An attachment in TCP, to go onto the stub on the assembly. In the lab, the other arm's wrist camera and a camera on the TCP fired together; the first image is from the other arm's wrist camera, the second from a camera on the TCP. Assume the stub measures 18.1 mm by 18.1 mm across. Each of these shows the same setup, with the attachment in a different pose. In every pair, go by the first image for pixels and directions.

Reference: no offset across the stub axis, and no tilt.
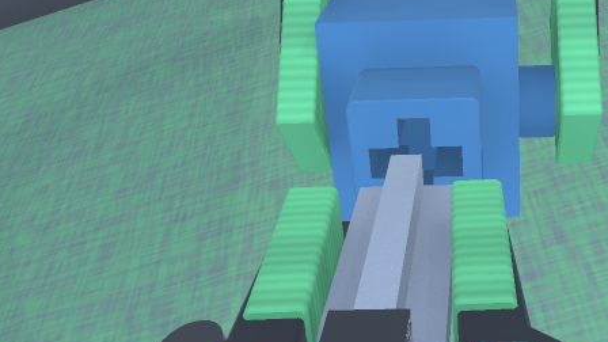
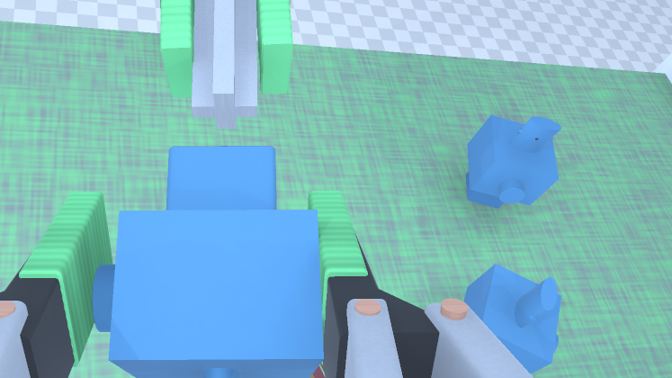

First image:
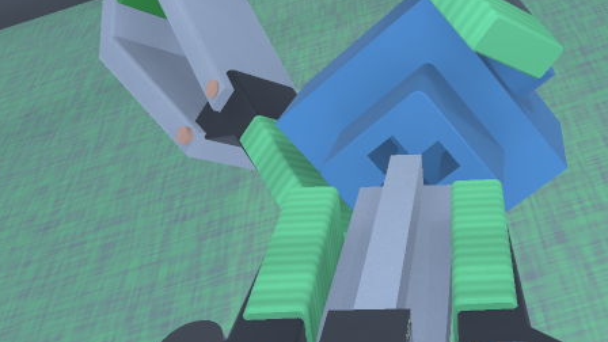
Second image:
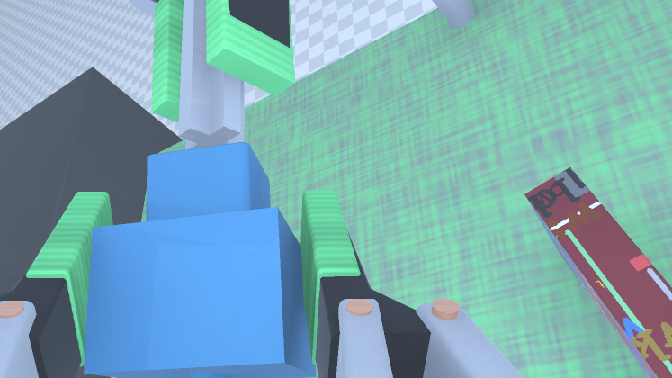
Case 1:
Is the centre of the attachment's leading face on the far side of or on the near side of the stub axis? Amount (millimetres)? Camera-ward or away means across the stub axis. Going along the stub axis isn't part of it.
0.0 mm
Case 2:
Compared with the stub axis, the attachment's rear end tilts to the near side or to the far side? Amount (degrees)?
3° to the far side
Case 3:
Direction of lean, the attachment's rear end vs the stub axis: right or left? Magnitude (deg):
2° right
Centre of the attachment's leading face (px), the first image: (412, 182)

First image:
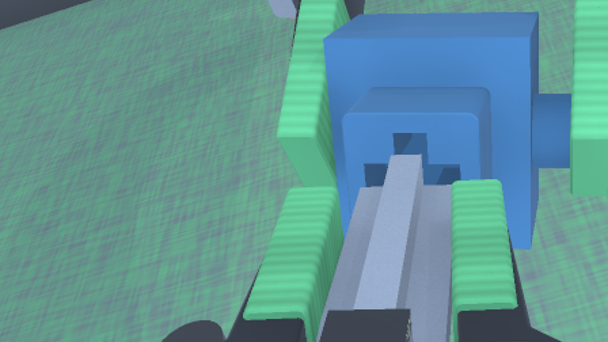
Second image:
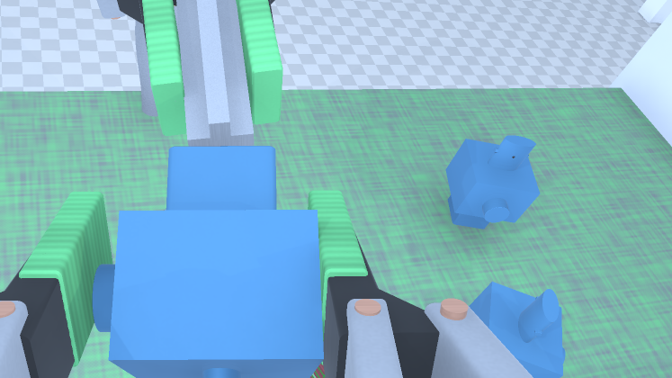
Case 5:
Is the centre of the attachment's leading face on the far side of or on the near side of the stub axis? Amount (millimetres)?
0.1 mm to the near side
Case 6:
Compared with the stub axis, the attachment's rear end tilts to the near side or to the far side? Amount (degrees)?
4° to the far side
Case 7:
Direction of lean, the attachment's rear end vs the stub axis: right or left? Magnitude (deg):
7° right
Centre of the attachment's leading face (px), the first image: (412, 180)

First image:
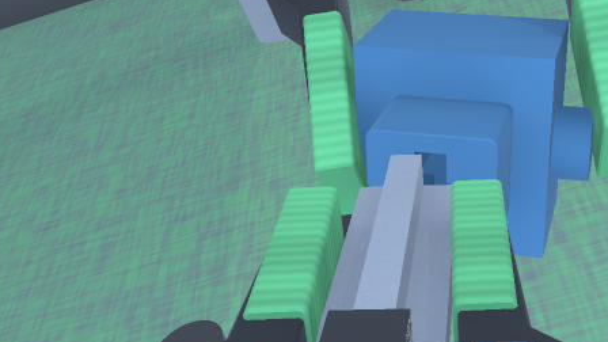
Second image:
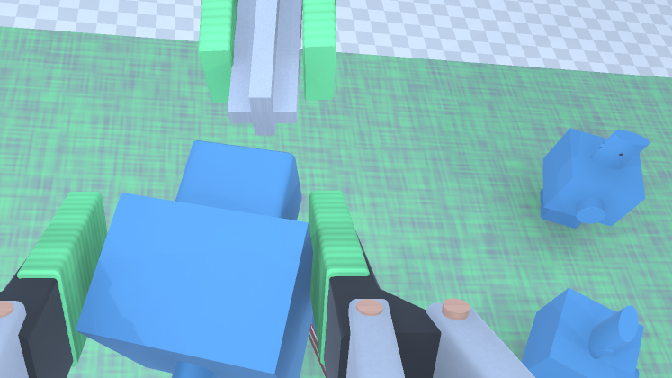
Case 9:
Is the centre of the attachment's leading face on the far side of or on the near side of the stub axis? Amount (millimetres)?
4.9 mm to the far side
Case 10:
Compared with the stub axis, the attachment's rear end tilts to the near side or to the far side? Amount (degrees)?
2° to the near side
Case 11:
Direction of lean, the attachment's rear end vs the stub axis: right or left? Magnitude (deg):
9° right
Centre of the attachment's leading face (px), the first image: (430, 196)
